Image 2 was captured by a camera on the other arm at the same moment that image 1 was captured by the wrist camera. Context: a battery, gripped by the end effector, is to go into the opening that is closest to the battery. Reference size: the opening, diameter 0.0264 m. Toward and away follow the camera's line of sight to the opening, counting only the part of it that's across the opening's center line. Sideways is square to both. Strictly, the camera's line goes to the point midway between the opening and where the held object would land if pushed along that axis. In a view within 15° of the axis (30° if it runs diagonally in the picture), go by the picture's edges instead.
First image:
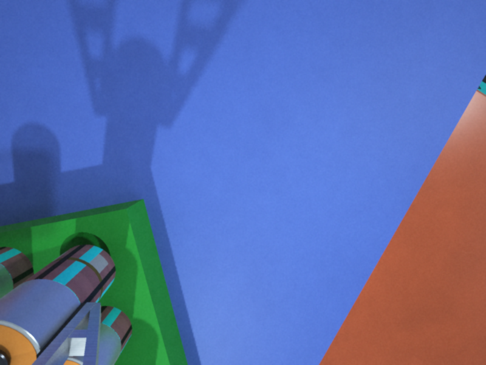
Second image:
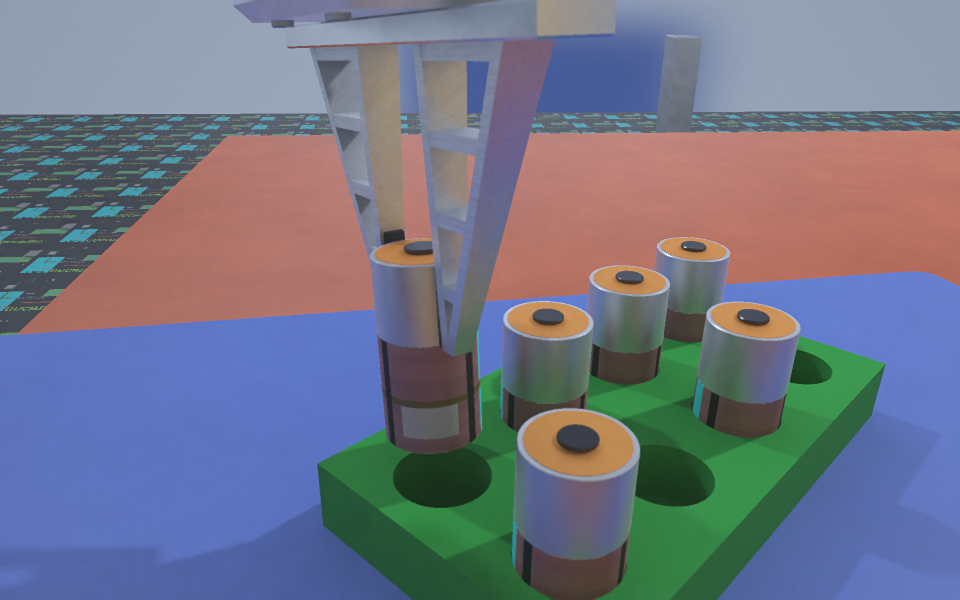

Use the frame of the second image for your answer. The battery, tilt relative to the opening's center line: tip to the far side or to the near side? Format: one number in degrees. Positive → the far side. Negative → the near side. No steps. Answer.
-5

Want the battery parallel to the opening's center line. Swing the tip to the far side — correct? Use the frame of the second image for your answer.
Yes

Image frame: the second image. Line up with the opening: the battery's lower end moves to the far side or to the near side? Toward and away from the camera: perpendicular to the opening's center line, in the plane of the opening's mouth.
Near side

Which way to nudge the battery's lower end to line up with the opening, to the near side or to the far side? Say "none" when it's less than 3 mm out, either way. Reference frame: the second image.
Near side

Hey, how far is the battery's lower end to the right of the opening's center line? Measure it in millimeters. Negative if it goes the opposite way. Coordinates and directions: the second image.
-2.1

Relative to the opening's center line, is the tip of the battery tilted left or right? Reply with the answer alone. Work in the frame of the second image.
Right

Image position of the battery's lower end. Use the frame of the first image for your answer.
[87, 269]

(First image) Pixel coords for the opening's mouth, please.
[85, 256]

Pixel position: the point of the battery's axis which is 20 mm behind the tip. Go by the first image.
[61, 295]

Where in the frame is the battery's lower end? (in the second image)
[434, 428]

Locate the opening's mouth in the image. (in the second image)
[442, 474]

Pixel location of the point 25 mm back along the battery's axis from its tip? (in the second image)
[428, 343]

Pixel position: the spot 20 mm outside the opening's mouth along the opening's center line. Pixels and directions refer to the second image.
[441, 410]

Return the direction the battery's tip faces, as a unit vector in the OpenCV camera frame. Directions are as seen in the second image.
[0.04, 0.94, 0.34]

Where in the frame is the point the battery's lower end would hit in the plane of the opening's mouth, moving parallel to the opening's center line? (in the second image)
[434, 458]

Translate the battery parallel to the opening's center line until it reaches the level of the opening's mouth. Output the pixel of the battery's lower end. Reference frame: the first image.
[99, 260]

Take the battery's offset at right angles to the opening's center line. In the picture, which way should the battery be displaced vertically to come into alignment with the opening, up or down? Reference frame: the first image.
Up

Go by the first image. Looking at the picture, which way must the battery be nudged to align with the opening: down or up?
Up

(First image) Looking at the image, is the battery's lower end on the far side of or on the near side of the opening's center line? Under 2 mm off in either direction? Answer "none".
Near side

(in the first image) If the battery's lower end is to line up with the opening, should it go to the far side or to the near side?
Far side
